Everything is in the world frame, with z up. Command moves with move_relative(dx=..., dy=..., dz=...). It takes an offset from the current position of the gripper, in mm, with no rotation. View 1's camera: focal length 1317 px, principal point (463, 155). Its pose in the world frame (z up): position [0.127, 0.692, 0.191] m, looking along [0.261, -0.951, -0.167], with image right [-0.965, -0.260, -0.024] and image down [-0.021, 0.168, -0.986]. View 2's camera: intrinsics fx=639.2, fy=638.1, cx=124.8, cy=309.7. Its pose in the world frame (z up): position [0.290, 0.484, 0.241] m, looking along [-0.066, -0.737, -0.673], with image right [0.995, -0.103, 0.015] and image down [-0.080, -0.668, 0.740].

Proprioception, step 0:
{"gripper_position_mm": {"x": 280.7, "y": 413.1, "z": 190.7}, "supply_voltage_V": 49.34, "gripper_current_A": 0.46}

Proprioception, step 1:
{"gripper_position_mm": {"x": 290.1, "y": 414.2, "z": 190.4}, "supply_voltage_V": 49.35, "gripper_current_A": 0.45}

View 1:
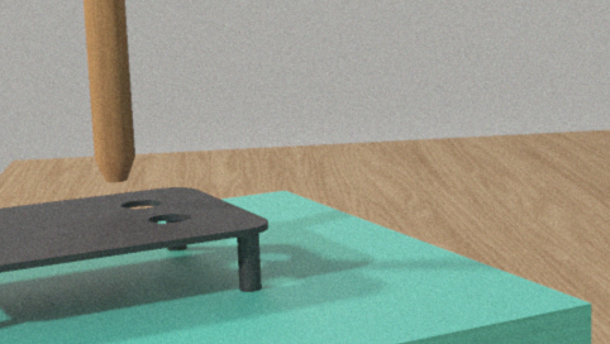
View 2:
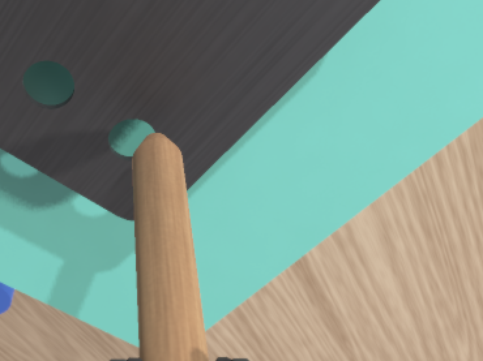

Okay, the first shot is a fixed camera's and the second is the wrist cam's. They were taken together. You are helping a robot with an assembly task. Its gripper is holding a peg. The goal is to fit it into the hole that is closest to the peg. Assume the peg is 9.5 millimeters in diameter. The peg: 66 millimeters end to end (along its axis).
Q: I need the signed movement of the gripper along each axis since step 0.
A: {"x": 9.4, "y": 1.1, "z": -0.3}
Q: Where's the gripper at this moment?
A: {"x": 290.1, "y": 414.2, "z": 190.4}
